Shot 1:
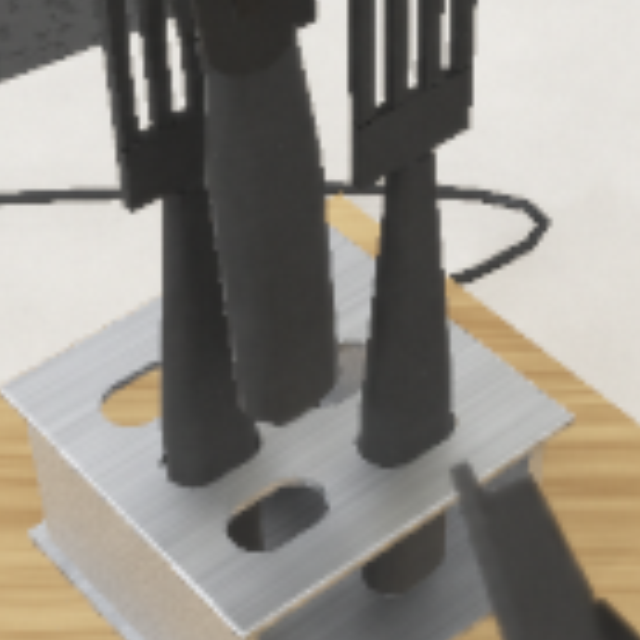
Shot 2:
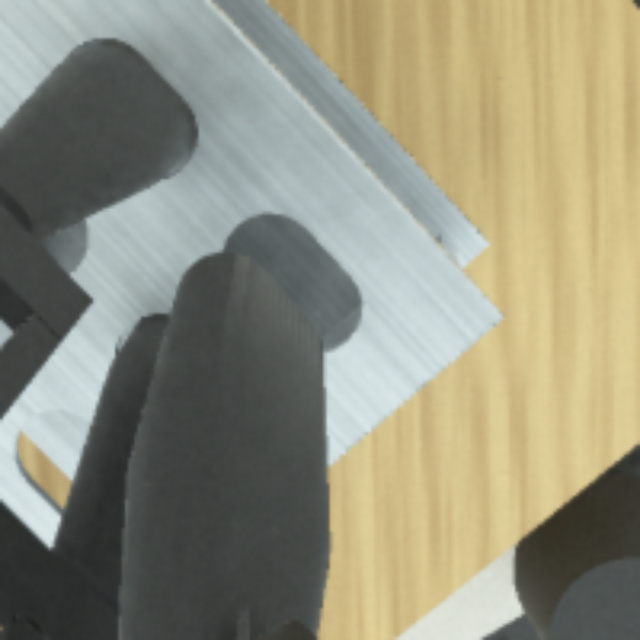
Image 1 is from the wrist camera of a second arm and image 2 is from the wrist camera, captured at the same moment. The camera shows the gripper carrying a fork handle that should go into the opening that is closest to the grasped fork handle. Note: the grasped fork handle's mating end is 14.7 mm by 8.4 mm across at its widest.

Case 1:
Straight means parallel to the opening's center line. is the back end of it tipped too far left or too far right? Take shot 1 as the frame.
left

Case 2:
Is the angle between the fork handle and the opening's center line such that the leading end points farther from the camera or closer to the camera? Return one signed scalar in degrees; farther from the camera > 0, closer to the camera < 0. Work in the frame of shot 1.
4

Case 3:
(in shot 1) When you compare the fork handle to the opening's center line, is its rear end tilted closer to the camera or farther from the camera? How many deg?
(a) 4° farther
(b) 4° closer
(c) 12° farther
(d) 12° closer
b

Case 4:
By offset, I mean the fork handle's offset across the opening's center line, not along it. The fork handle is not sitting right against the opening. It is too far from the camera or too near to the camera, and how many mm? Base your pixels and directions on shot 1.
Too far from the camera, by 1.6 mm.

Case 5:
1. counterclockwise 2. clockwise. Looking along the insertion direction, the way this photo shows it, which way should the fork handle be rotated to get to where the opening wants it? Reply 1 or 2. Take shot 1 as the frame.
1

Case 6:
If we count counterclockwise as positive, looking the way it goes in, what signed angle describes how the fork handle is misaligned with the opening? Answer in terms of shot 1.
-2°

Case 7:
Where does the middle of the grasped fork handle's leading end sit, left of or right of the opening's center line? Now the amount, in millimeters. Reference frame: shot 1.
Right, 2.7 mm

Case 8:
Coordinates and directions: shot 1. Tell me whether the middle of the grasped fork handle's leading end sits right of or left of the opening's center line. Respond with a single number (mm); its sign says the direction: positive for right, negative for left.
2.7

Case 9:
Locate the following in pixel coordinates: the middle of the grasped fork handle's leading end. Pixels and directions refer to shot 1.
(291, 404)

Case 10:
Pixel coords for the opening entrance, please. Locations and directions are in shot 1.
(277, 513)

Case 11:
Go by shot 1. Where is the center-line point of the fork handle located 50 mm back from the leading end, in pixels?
(260, 129)

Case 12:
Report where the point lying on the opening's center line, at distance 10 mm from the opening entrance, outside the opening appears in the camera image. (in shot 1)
(274, 467)

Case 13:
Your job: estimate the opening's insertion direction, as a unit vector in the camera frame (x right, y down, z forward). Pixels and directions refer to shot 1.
[0.07, 0.68, 0.73]

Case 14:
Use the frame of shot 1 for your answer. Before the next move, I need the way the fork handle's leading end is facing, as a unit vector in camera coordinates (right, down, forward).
[0.11, 0.63, 0.77]

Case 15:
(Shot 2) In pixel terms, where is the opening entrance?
(292, 284)

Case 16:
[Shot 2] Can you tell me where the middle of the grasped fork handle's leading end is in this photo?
(252, 312)

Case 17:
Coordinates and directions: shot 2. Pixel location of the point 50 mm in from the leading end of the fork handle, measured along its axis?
(224, 562)

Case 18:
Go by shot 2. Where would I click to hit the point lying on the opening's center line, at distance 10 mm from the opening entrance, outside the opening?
(284, 309)

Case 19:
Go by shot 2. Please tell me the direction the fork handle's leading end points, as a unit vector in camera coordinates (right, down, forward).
[0.00, -0.35, 0.94]

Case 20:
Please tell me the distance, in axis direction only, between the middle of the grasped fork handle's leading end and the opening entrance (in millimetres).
20.9 mm

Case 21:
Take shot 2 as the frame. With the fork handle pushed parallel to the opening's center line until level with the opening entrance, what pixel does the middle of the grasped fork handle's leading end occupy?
(273, 259)

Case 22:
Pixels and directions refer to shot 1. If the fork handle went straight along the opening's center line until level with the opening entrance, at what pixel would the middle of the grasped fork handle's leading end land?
(296, 504)
